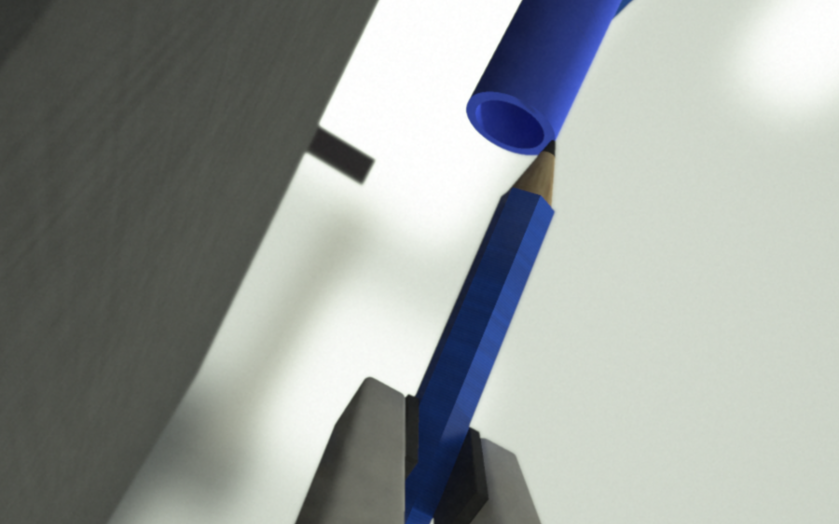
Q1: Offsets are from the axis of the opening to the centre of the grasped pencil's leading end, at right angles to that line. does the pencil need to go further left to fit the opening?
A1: yes
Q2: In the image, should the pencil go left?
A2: Yes
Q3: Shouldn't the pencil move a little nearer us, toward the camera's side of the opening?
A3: No
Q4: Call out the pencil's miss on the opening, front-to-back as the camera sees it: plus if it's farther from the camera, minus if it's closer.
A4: -3.7 mm
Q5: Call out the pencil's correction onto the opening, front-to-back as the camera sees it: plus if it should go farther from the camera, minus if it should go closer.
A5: +3.7 mm
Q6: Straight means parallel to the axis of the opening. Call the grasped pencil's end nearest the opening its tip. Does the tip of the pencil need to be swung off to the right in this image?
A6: Yes.
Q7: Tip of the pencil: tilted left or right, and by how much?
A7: Left by 2°
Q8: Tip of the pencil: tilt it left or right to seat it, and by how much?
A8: Right by 2°
